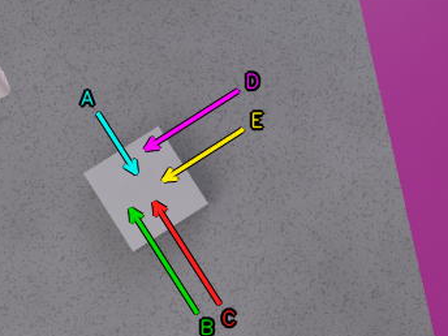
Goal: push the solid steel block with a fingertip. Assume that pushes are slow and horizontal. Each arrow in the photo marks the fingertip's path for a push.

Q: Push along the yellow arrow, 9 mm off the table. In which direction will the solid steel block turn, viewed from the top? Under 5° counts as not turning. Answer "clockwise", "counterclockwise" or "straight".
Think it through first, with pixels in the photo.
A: The push goes from [242, 130] to [164, 179].
In the photo, it goes mostly left.
The center of mass is at [148, 191].
The push's line passes through the center of mass.
Pushing left, through the center of mass, slides it with almost no turn.
Answer: straight
